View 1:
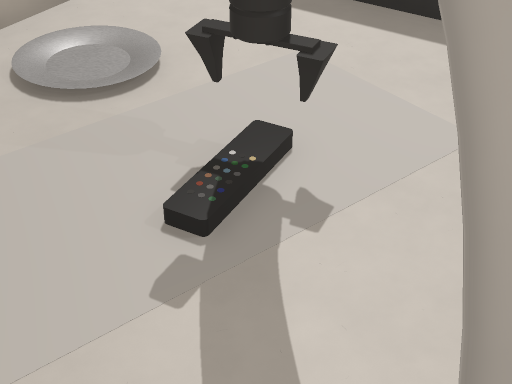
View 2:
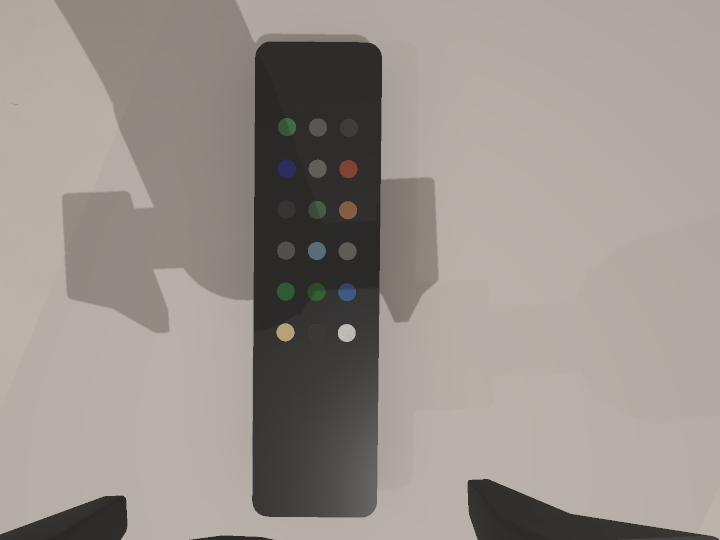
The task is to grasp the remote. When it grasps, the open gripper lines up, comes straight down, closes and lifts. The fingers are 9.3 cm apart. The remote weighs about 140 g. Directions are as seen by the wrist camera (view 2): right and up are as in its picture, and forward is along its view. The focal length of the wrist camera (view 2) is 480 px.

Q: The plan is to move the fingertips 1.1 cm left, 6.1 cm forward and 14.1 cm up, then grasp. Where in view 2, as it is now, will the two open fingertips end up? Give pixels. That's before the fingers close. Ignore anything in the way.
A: (174, 83) and (406, 73)

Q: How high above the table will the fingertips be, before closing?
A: 1.4 cm

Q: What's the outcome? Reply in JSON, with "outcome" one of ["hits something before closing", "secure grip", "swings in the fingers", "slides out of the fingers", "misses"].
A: {"outcome": "secure grip"}
